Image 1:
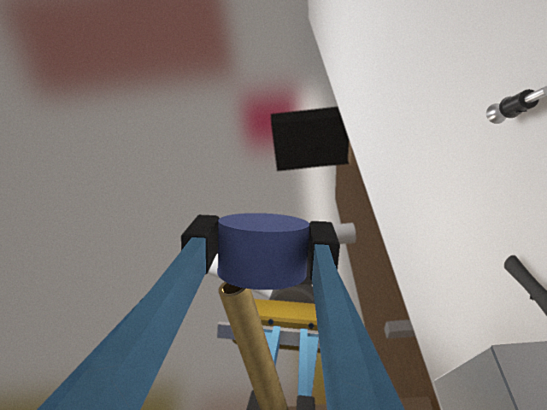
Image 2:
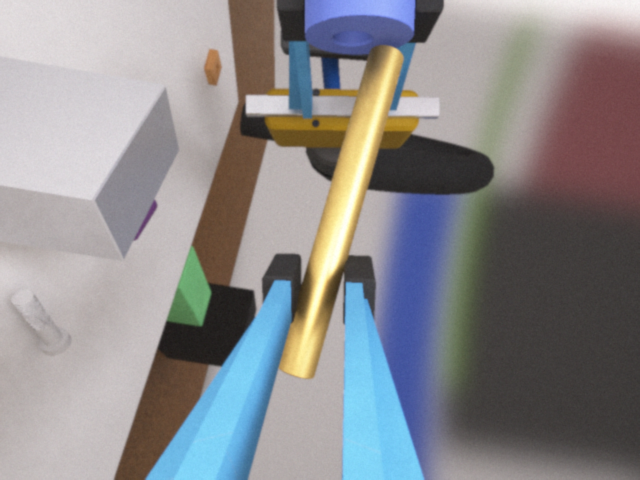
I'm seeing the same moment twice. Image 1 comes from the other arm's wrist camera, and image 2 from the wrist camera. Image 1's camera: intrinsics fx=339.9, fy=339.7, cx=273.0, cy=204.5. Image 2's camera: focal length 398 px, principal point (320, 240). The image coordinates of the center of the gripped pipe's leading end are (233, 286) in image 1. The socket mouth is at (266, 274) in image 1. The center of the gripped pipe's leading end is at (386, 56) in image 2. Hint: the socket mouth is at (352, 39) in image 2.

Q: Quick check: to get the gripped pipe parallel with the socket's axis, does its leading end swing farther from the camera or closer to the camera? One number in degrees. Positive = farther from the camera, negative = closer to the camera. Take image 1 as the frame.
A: 13
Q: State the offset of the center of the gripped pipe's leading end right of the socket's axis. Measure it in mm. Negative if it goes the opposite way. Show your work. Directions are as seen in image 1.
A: Leading end at (233, 286), socket at (266, 274)
Gap along the axis ≈ 4.1 mm
Pushed straight in, it lands at (233, 276)
Its miss has a component of 32.7 px left
Scale that way ≈ 2.45 px/mm
Offset = 32.7 / 2.45 = 13.3 mm
=> -13.3
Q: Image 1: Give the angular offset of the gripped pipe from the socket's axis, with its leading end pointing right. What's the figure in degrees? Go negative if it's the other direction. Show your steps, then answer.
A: Leading end at (233, 286)
50 mm back along its center line: (263, 374)
If it were straight, that would be at (230, 397)
The difference has a component of 32.2 px right
At about 2.26 px/mm, that's 32.2 / 2.26 = 14.2 mm
Its tail end leans asin(14.2 / 50) = 16° that way, so its leading end points left
=> -16
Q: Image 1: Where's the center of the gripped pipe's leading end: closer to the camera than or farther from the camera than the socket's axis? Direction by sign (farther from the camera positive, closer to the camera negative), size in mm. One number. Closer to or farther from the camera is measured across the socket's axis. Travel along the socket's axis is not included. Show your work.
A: Leading end at (233, 286), socket at (266, 274)
Gap along the axis ≈ 4.1 mm
Pushed straight in, it lands at (233, 276)
Its miss has a component of 3.4 px closer to the camera
Scale that way ≈ 0.88 px/mm
Offset = 3.4 / 0.88 = 3.9 mm
=> -3.9
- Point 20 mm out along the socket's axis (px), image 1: (264, 319)
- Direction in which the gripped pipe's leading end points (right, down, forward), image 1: [-0.23, -0.90, -0.37]
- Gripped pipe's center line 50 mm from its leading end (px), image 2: (349, 185)
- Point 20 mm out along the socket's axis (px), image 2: (350, 98)
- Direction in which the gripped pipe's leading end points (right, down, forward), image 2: [0.28, -0.95, 0.11]
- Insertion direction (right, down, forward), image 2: [0.01, -0.99, -0.14]
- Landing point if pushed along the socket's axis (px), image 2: (386, 44)
